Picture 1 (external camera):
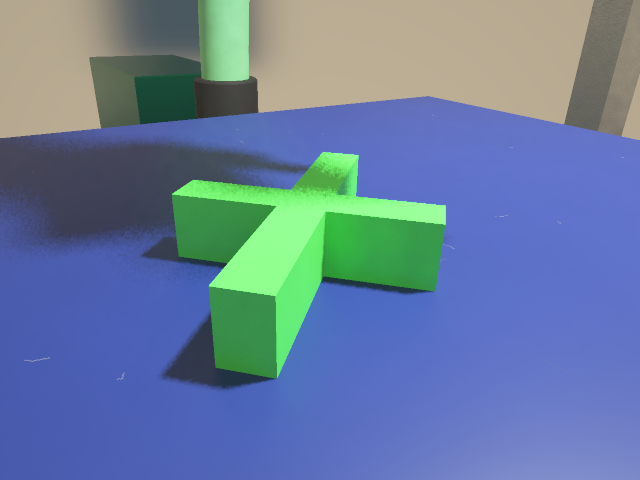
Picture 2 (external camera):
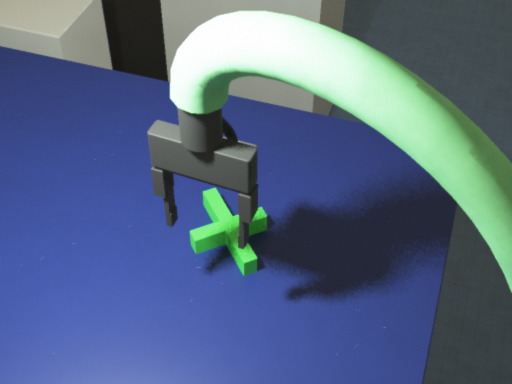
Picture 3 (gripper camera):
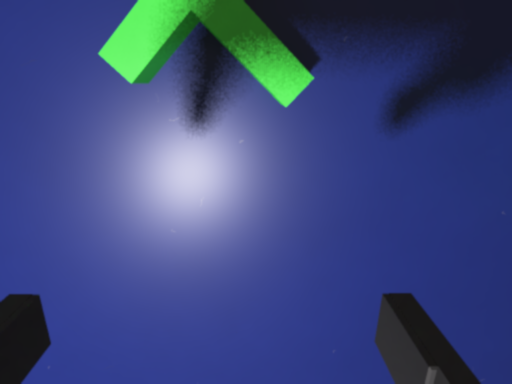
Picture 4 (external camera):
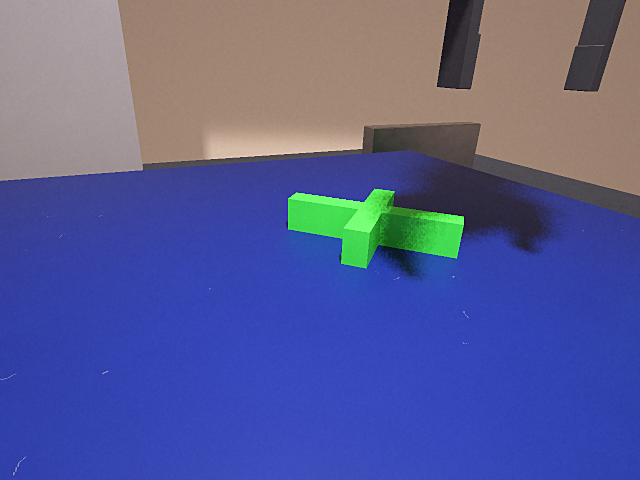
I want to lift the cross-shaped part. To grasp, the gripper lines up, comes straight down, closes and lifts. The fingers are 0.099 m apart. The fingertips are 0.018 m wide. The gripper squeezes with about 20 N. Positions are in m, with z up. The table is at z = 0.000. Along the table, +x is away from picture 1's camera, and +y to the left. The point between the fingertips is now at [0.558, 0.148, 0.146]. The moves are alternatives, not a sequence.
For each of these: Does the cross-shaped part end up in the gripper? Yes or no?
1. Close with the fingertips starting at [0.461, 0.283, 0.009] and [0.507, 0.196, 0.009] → Yes
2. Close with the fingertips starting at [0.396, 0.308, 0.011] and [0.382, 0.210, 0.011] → No
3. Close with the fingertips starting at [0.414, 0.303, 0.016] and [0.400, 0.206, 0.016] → Yes
